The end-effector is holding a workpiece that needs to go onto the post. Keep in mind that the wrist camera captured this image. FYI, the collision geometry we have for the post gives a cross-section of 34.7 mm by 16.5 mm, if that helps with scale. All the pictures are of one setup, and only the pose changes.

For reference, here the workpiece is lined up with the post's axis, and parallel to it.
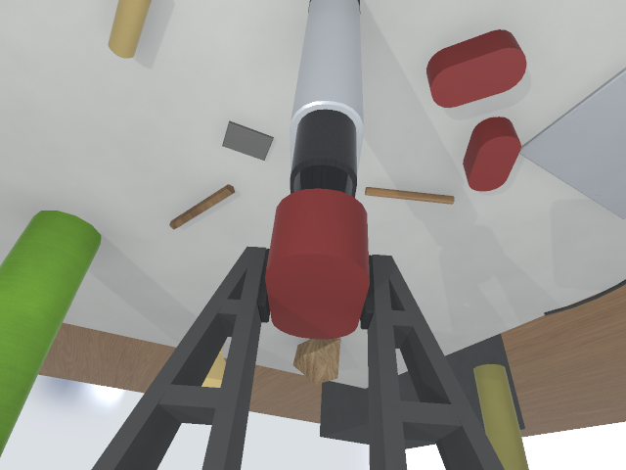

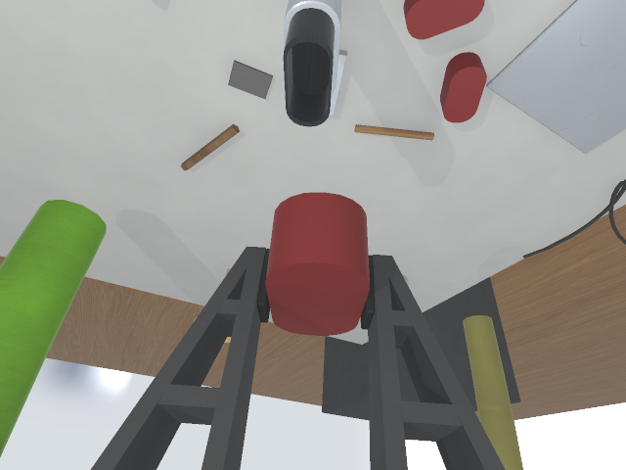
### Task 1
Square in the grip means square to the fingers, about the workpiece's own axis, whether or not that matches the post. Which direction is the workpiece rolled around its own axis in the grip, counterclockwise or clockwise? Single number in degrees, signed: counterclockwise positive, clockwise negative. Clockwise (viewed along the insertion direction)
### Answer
0.0
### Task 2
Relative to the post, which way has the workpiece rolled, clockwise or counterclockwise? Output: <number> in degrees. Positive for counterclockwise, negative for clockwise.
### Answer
-0.3
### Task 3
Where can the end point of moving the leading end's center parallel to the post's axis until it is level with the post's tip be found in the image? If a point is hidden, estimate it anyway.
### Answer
[328, 87]
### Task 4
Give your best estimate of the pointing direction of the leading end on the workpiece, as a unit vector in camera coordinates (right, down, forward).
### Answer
[0.04, -0.83, 0.56]

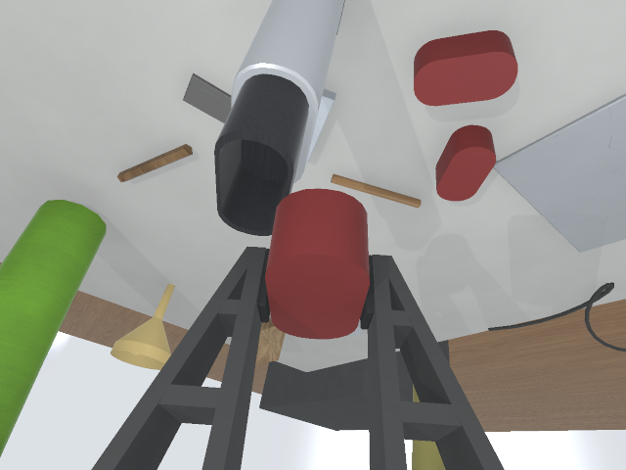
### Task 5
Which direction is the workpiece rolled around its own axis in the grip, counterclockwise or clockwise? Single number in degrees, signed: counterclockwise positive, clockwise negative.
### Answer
0.0
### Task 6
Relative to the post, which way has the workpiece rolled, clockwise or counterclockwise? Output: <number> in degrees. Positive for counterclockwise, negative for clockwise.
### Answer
9.4
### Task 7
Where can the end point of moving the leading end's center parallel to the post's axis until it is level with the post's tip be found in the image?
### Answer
[321, 235]
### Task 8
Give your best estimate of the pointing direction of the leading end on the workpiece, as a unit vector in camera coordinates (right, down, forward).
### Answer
[0.06, -0.79, 0.61]

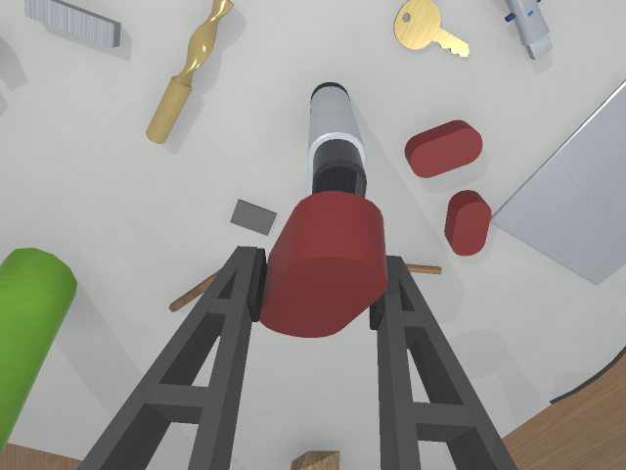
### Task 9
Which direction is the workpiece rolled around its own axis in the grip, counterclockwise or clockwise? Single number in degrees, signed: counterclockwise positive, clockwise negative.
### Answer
-20.2
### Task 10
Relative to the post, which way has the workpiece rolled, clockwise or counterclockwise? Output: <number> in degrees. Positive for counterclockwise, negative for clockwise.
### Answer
-20.2
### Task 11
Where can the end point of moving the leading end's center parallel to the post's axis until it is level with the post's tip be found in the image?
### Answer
[320, 193]
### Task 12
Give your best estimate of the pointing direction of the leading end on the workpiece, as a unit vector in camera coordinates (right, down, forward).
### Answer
[0.06, -0.79, 0.61]

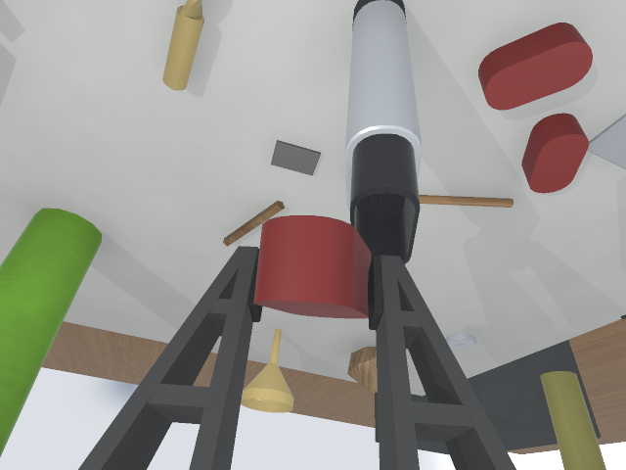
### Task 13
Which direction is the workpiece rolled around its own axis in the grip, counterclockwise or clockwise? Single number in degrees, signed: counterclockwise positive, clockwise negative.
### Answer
17.4
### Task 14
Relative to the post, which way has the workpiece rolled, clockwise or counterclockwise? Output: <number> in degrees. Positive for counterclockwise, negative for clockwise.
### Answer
9.9
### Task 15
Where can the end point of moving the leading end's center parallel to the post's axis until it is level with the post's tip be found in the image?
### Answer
[324, 219]
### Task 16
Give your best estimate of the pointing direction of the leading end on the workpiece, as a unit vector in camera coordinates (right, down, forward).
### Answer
[0.07, -0.96, 0.28]

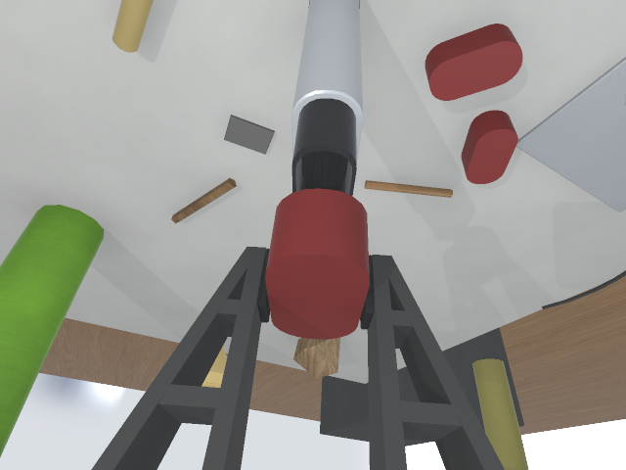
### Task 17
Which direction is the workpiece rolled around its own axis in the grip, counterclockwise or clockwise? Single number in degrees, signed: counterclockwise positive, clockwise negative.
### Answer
0.0
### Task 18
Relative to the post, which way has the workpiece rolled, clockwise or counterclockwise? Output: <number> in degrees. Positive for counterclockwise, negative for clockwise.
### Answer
0.0
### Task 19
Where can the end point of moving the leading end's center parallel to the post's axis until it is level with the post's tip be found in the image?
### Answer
[322, 193]
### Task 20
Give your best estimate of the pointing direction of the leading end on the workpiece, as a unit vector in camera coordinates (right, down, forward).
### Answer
[0.06, -0.79, 0.61]

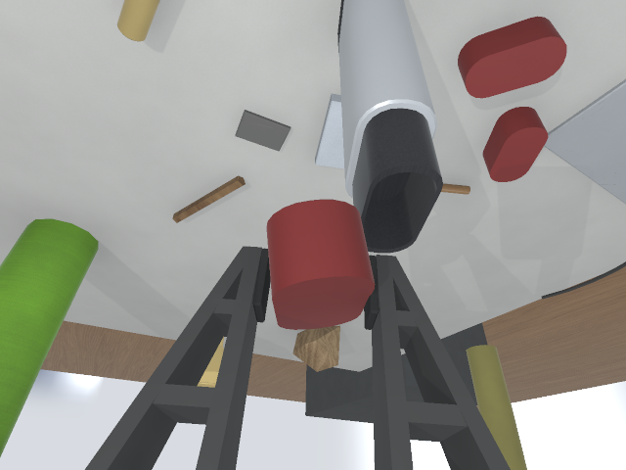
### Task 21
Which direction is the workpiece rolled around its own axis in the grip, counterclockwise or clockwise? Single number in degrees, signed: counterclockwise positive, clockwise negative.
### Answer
-1.0
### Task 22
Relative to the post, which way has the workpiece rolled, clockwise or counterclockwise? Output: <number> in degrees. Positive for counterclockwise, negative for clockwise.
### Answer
2.3
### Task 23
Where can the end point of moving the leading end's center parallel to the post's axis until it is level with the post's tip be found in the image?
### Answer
[312, 221]
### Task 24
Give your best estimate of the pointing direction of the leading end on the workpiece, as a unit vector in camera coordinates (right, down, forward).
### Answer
[-0.12, -0.88, 0.45]

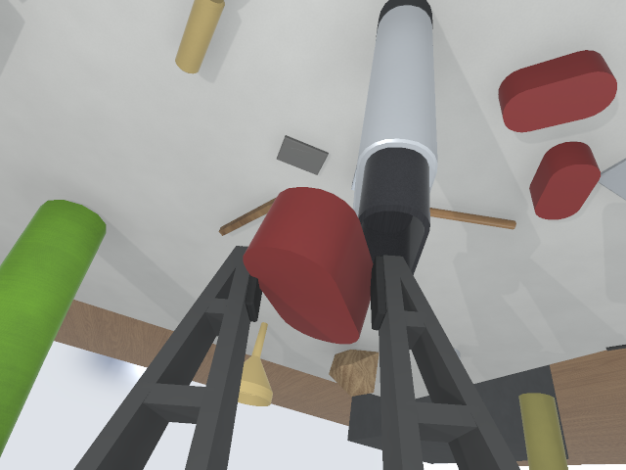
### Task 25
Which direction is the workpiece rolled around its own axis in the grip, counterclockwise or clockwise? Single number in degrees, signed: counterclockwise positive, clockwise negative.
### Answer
19.8
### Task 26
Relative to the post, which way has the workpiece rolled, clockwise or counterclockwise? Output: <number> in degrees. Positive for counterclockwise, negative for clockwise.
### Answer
16.9
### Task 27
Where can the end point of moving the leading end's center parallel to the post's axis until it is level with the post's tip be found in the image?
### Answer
[329, 237]
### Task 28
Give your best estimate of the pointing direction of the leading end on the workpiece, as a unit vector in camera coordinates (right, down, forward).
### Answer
[0.34, -0.76, 0.56]
